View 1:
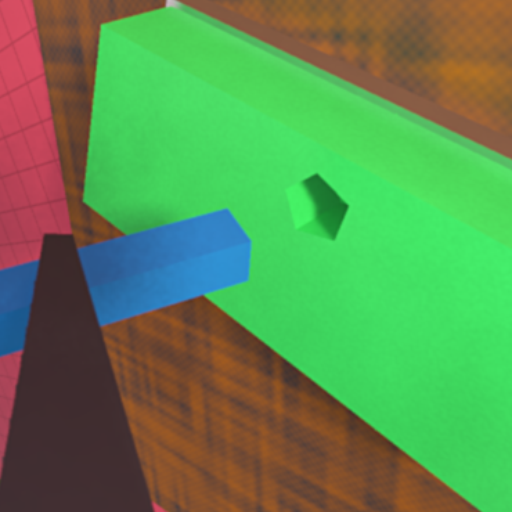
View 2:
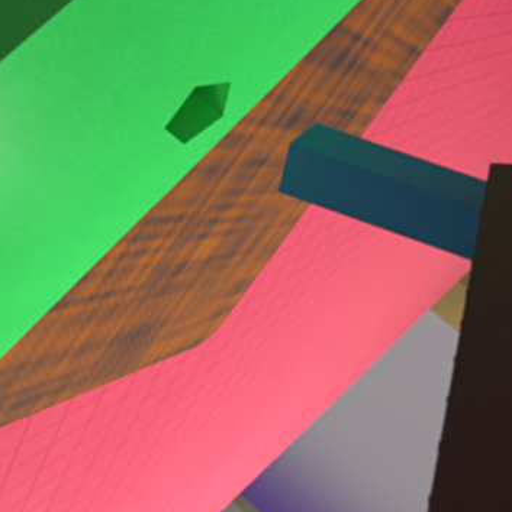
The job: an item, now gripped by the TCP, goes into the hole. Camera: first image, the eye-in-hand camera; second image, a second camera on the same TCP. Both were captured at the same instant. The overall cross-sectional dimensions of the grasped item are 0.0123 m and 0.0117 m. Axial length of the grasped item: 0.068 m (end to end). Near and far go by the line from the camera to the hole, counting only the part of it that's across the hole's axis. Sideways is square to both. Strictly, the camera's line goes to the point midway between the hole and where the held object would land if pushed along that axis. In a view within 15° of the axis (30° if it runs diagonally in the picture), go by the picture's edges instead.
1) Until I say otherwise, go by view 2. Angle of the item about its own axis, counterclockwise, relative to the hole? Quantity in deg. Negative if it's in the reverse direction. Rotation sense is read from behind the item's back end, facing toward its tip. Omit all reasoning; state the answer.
11
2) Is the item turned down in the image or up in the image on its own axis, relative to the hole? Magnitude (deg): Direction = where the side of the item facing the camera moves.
down, 11°
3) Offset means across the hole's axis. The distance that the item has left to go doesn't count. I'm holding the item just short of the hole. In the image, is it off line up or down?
up
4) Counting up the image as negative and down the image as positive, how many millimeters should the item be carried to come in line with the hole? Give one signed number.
+3.6 mm
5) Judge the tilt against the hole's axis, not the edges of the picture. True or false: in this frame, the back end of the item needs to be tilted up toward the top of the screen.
False
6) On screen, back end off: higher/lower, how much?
Higher, 19°
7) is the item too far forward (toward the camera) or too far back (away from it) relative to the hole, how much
too far forward, 2.0 mm
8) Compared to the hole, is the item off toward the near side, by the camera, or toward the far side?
Toward the near side, 2.0 mm.
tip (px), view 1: (232, 245)
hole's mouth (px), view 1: (315, 208)
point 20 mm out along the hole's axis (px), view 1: (243, 251)
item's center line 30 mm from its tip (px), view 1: (63, 294)
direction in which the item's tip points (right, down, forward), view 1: [0.93, -0.25, 0.28]
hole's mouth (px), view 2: (200, 111)
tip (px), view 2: (300, 162)
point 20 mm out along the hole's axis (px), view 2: (298, 191)
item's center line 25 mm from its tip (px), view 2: (456, 216)
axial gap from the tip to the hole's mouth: 0.0180 m
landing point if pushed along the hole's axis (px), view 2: (211, 90)
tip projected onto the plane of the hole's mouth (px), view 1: (296, 208)
